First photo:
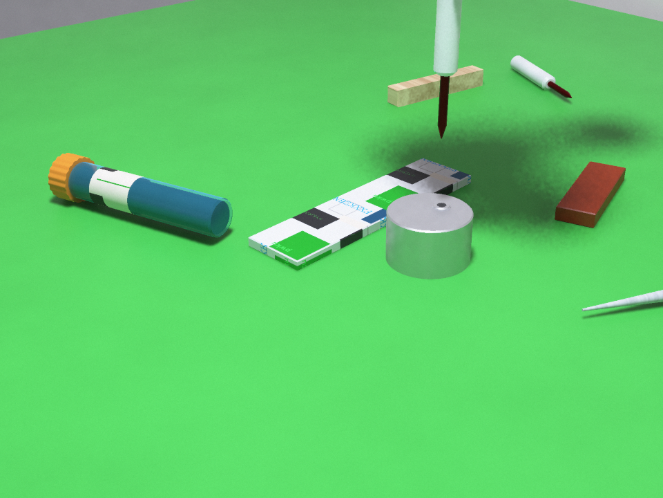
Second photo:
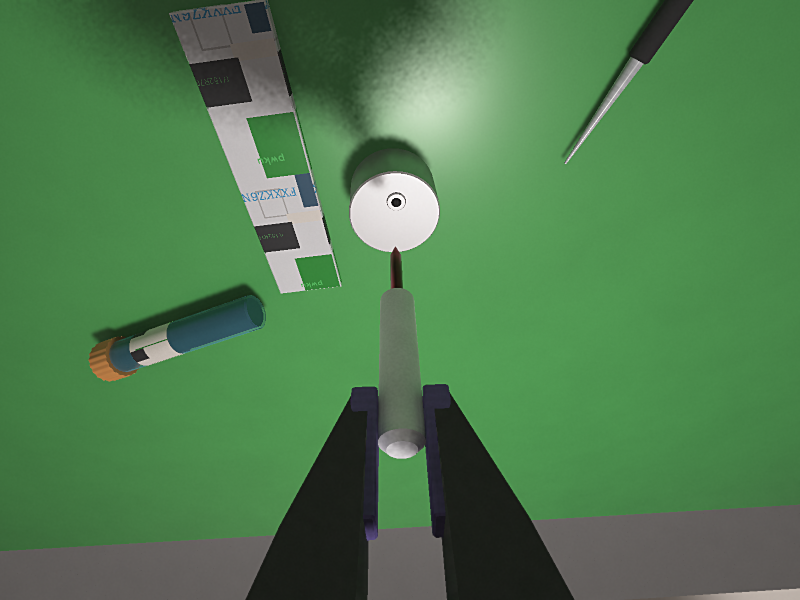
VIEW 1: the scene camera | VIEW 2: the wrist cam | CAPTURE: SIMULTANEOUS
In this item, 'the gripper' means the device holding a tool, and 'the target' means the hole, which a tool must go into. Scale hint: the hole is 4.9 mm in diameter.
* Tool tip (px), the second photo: (395, 247)
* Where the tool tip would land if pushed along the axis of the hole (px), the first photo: (438, 203)
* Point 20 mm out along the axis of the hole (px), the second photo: (398, 225)
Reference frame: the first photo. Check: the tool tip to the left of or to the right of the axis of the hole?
Left
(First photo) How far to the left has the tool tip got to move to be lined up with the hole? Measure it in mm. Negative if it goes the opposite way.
-2
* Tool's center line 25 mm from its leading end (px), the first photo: (444, 89)
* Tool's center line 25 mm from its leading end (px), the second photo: (396, 284)
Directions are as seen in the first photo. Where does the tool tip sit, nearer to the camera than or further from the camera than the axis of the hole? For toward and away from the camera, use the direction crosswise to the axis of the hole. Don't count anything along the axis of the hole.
Further
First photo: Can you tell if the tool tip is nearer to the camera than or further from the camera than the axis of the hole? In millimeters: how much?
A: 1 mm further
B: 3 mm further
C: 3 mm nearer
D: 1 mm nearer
A
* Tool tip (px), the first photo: (441, 138)
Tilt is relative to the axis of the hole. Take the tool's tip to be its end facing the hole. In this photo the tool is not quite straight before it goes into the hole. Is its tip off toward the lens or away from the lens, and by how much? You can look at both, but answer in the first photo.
Toward the lens, 3°
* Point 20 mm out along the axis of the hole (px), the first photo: (443, 169)
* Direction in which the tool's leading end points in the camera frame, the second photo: [-0.02, -0.63, 0.78]
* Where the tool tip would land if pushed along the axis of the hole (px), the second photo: (392, 203)
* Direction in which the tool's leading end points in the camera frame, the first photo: [0.00, 0.89, 0.45]
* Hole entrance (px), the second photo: (396, 202)
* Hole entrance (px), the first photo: (441, 204)
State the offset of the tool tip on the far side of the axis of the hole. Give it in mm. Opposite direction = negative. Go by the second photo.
0
